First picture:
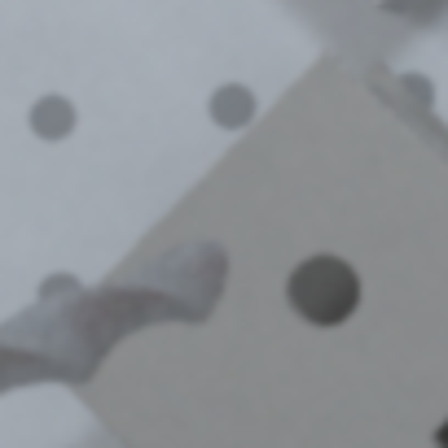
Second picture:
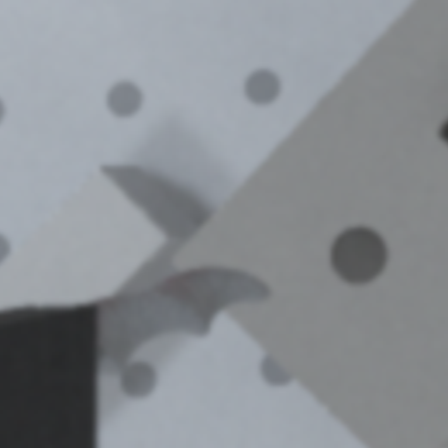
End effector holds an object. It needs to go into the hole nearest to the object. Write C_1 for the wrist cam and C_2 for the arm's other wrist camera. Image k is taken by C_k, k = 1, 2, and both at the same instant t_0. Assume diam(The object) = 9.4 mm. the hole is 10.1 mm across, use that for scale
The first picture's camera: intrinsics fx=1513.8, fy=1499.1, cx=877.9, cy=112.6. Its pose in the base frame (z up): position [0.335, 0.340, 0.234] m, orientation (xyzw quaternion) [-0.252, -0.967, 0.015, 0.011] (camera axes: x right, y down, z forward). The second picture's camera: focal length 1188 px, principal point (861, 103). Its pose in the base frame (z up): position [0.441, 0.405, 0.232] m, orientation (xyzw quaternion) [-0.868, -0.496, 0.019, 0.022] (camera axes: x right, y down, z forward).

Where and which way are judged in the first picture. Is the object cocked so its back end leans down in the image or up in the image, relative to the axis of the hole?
down
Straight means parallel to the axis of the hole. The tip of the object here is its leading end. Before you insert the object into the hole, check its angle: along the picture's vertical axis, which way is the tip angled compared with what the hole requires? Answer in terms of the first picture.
Up
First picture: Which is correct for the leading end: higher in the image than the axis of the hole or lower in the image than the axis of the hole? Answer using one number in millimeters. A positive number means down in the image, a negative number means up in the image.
-4.6
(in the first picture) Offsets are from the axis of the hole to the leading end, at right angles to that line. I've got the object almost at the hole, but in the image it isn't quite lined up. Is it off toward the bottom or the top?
top
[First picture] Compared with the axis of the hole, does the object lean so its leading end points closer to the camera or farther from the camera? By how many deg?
5 deg closer
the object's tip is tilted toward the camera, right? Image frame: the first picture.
yes
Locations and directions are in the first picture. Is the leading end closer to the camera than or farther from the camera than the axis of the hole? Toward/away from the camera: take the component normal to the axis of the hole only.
farther
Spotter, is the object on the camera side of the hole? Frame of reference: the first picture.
No
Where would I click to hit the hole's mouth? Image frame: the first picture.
(323, 291)
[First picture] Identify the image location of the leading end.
(208, 277)
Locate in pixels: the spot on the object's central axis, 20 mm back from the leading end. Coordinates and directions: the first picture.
(114, 319)
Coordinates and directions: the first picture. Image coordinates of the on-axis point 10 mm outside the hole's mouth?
(296, 297)
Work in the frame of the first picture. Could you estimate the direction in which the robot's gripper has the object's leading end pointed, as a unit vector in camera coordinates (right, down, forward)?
[0.04, -0.11, 0.99]
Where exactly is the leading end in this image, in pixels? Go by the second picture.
(238, 286)
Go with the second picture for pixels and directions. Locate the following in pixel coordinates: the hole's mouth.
(358, 255)
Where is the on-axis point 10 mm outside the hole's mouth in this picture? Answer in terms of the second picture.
(332, 259)
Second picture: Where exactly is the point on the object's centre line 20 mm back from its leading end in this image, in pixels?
(179, 309)
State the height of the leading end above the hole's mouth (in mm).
31.4
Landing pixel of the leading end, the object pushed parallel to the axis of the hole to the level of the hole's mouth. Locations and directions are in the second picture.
(334, 269)
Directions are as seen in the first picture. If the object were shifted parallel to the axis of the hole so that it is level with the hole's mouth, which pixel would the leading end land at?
(306, 260)
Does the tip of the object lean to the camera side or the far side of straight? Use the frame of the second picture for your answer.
It leans to the far side, by 8°.
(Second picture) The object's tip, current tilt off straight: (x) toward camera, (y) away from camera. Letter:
y
